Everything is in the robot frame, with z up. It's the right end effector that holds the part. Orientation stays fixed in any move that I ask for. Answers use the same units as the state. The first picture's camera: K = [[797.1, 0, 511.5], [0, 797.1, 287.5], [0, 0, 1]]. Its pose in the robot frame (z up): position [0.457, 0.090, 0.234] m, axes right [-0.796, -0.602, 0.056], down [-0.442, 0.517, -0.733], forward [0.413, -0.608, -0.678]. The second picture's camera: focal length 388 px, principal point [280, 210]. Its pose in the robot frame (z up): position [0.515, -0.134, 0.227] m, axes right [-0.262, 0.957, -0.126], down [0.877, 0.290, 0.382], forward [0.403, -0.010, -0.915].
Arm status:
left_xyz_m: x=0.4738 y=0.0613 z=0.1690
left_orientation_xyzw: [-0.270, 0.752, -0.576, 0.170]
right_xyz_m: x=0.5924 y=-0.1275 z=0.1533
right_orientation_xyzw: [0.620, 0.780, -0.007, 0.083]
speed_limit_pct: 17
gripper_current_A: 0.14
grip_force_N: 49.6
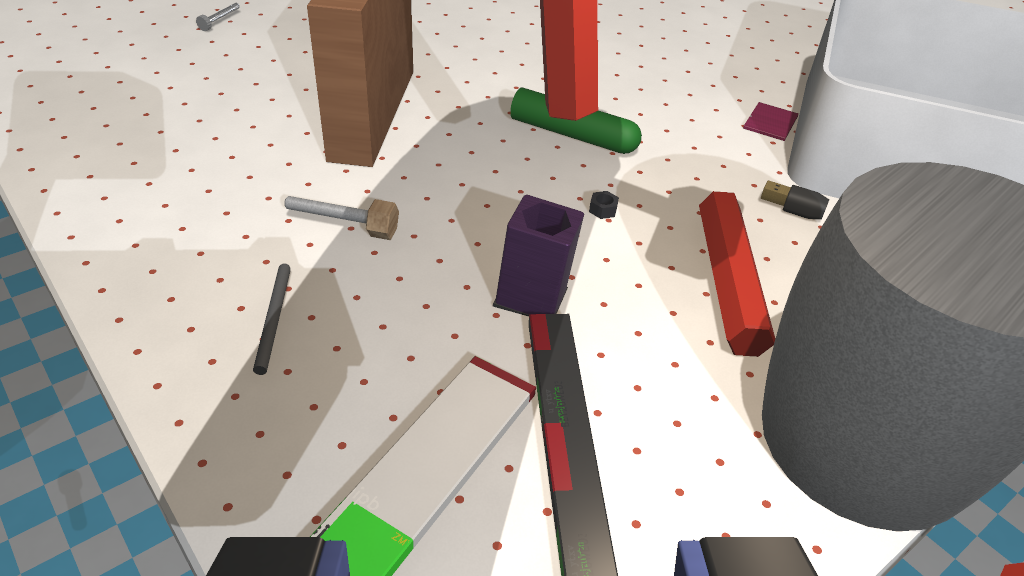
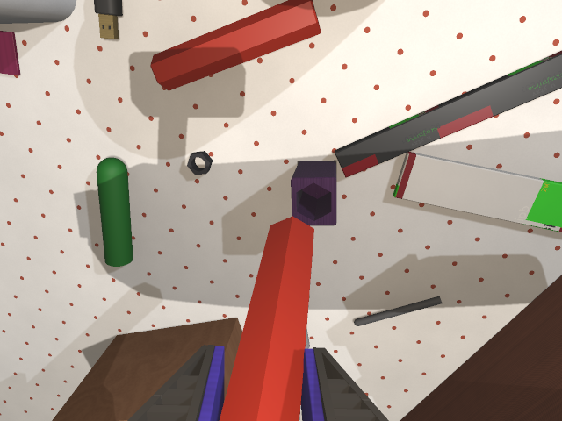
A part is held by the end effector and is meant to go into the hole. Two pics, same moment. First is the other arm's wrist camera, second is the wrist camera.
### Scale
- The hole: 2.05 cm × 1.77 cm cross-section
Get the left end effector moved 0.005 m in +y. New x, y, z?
x=0.4738 y=0.0663 z=0.1690

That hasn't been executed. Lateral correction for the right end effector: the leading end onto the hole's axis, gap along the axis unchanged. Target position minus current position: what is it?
x=-0.0021 y=0.0060 z=0.0000
